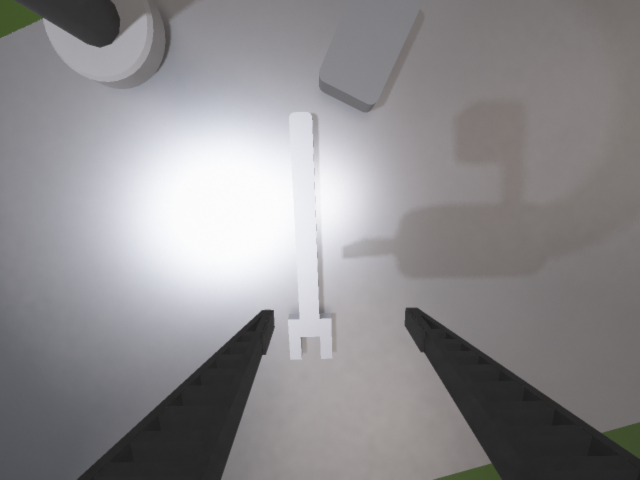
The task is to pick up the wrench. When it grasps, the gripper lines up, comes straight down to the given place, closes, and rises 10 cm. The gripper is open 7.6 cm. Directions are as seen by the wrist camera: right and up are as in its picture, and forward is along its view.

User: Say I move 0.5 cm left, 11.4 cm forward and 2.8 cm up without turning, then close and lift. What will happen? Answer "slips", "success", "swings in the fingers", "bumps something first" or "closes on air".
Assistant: success

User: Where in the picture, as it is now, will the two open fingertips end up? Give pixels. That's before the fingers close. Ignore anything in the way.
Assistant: (289, 257) and (363, 255)
